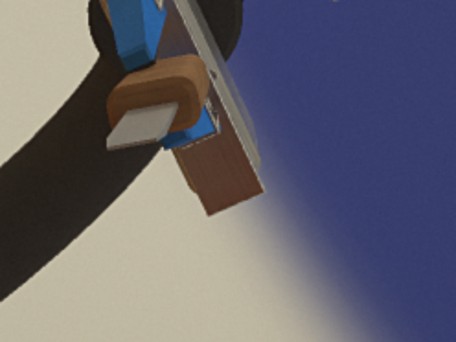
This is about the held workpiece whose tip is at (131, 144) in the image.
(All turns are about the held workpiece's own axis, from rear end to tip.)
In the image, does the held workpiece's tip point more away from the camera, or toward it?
toward
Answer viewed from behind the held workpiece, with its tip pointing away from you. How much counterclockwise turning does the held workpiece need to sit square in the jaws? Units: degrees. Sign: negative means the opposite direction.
-13
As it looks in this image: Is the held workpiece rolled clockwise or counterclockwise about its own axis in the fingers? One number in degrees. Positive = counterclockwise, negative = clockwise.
-13
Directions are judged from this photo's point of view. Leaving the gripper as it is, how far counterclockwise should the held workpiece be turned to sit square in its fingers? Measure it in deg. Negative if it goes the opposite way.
13
